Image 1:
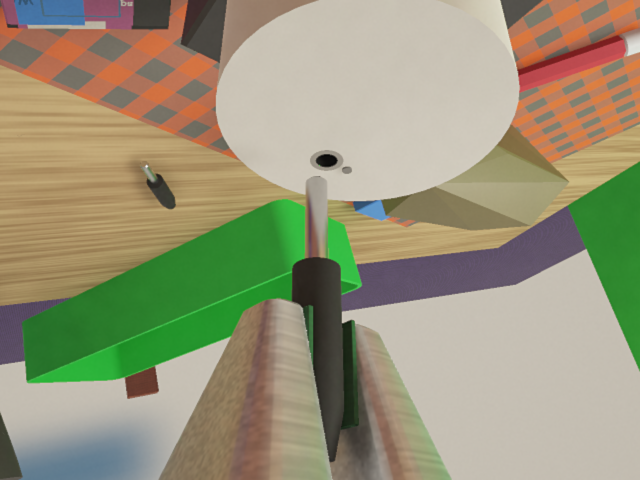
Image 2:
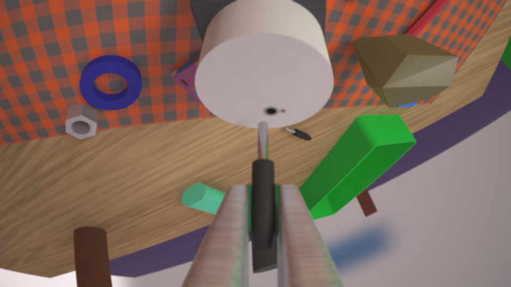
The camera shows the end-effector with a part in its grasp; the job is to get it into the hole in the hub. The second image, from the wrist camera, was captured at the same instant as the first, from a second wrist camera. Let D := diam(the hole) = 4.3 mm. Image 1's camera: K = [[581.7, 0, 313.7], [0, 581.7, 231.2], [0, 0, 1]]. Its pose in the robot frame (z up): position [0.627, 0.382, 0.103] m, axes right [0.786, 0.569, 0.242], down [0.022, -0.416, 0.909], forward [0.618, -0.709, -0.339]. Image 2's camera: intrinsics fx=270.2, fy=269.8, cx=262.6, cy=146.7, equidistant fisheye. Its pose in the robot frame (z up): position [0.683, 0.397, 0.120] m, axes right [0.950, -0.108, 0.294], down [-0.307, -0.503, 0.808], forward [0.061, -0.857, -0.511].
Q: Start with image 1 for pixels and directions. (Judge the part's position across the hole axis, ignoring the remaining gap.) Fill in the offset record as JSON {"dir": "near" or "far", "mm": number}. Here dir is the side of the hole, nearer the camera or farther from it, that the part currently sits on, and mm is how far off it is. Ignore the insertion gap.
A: {"dir": "near", "mm": 3}
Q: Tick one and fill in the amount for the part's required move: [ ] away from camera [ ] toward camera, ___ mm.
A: Away from camera, 3 mm
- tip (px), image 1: (316, 180)
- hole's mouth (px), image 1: (326, 160)
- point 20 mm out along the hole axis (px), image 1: (327, 252)
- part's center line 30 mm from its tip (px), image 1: (316, 337)
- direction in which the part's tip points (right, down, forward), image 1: [0.00, -0.86, 0.51]
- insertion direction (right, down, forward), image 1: [0.00, -0.86, 0.51]
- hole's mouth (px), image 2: (271, 111)
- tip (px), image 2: (263, 123)
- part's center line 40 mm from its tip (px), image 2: (263, 223)
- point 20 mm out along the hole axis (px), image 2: (271, 153)
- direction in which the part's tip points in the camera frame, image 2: [0.00, -0.86, 0.51]
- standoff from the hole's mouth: 7 mm
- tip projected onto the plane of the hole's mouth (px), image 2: (263, 110)
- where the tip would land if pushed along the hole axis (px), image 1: (316, 151)
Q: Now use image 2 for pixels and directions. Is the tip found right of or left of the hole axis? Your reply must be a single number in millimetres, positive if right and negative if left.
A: -3
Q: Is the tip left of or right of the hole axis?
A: left
